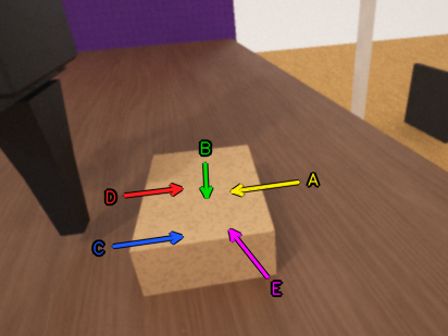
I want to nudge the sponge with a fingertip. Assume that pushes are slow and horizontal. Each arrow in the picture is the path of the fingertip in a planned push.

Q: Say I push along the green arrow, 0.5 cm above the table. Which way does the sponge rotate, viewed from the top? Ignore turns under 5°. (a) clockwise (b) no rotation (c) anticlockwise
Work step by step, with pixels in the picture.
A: The push goes from (205, 163) to (206, 196).
In the picture, it goes mostly down.
The center of mass is at (205, 206). Projected to the push's height, it's at (207, 217).
The push's line passes through the center of mass.
Pushing down, through the center of mass, slides it with almost no turn.
Answer: b
